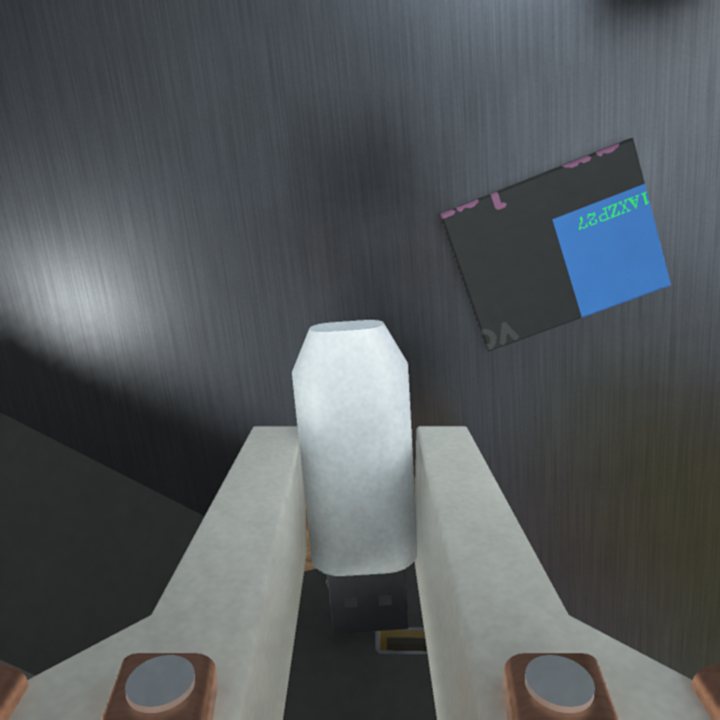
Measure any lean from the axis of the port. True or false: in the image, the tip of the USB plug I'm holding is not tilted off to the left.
True
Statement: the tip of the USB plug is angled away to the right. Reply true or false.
true
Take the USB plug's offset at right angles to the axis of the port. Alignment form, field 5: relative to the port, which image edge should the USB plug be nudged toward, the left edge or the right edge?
Right edge
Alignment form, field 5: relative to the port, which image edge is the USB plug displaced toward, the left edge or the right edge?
Left edge
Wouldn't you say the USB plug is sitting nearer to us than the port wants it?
Yes
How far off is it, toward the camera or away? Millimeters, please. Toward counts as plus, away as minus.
+0.6 mm
